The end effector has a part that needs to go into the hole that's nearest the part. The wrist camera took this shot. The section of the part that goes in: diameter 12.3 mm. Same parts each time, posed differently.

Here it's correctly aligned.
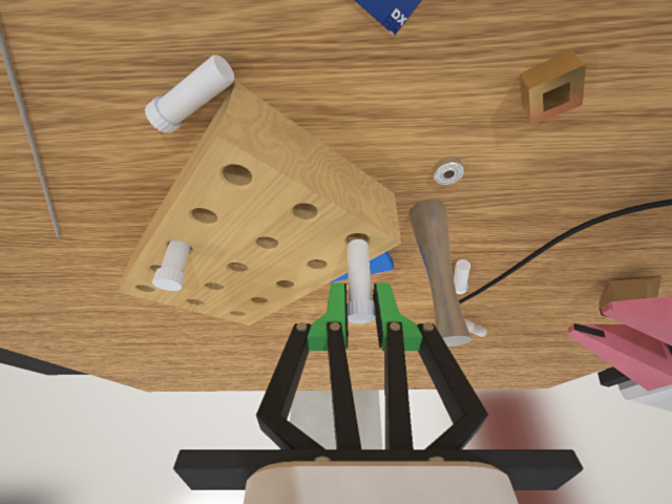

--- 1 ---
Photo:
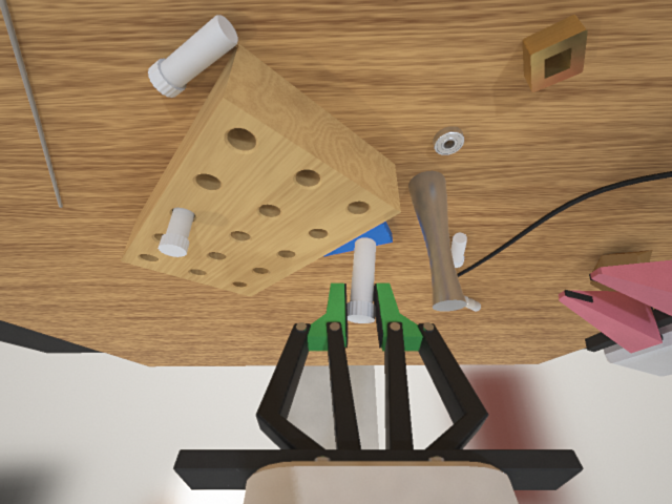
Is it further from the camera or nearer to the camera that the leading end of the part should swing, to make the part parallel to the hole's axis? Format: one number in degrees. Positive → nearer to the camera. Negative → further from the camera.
-1.0
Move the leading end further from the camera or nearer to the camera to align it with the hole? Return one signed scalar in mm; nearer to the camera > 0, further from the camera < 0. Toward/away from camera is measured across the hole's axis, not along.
3.6
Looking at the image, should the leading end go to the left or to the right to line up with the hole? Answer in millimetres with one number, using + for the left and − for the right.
3.4
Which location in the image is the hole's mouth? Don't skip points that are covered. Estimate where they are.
(358, 209)
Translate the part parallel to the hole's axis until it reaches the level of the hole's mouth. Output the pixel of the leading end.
(363, 212)
